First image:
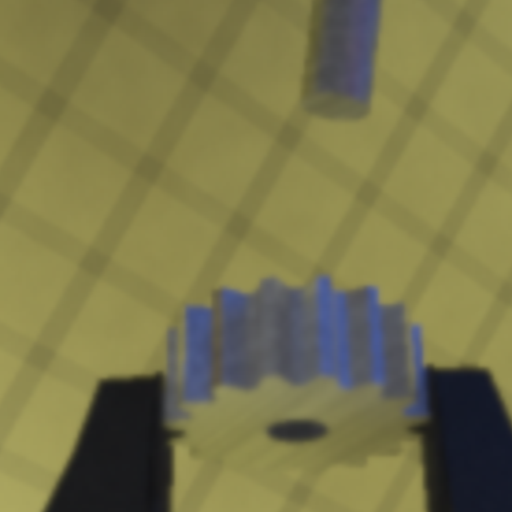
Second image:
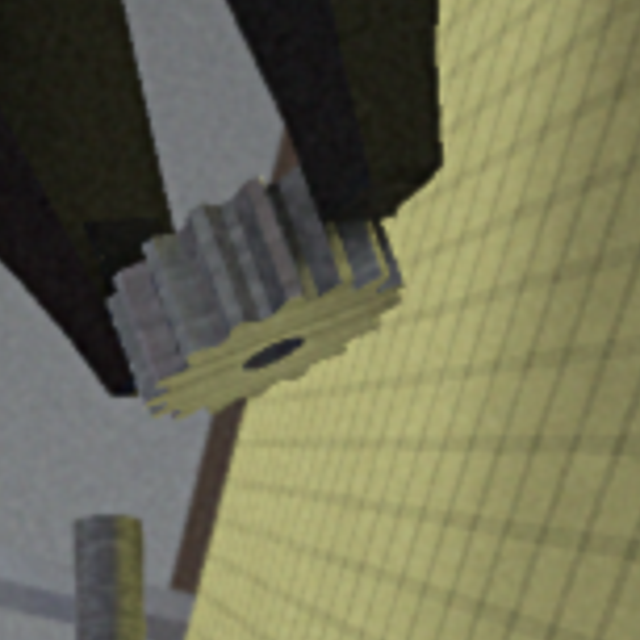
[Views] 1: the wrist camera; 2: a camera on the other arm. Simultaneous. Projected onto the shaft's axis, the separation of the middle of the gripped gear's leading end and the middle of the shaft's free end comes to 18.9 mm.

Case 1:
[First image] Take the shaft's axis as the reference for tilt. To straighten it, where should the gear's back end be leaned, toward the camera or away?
It should be leaned away from the camera.
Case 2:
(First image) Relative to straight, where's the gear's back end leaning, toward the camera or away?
It's leaning toward the camera.
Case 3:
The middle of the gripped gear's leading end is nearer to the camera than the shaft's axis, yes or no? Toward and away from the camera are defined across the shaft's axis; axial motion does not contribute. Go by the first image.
no
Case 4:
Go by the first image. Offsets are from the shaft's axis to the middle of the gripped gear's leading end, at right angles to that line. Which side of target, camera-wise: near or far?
Far.
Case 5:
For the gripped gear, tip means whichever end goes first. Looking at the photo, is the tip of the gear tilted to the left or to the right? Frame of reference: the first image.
To the left.
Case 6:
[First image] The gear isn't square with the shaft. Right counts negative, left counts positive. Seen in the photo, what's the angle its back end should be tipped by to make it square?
8°
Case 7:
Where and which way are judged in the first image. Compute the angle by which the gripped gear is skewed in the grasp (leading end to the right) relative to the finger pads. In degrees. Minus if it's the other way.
0
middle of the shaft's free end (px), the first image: x=335, y=107
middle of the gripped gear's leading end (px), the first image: x=294, y=340
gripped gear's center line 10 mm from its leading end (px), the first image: x=297, y=426
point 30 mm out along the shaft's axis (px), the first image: x=295, y=435
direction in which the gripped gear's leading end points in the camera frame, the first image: [-0.04, -0.92, 0.40]
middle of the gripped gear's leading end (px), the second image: x=272, y=354
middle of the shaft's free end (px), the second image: x=108, y=524
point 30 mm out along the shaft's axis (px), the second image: x=99, y=189
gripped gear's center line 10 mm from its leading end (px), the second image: x=236, y=255
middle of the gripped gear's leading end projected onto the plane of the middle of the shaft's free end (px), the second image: x=276, y=546
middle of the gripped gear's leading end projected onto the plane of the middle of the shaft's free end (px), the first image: x=315, y=171
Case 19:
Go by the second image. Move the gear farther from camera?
No
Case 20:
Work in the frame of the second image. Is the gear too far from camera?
Yes
